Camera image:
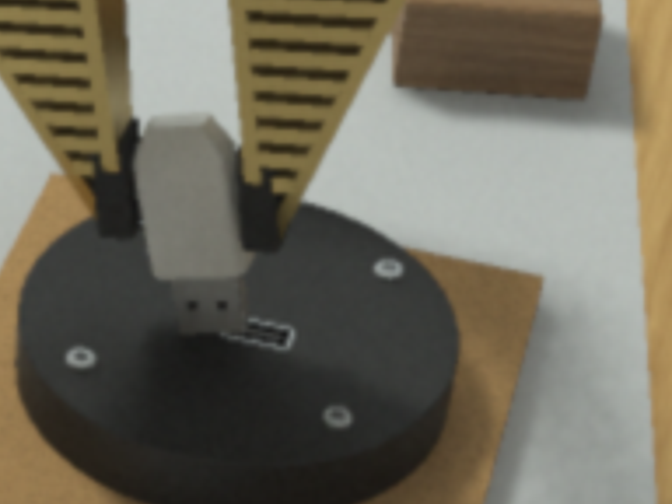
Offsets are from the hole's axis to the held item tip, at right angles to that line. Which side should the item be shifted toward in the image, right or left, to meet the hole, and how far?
Right, 6.7 mm
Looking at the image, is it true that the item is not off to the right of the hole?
Yes
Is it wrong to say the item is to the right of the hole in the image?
Yes
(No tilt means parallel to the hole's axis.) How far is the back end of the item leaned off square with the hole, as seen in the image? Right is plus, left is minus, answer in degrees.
-15°
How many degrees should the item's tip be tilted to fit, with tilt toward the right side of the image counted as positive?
-15°
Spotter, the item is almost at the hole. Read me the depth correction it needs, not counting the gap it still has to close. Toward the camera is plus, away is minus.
-2.8 mm
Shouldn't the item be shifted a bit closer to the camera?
No
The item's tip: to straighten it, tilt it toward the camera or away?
Away, by 11°.
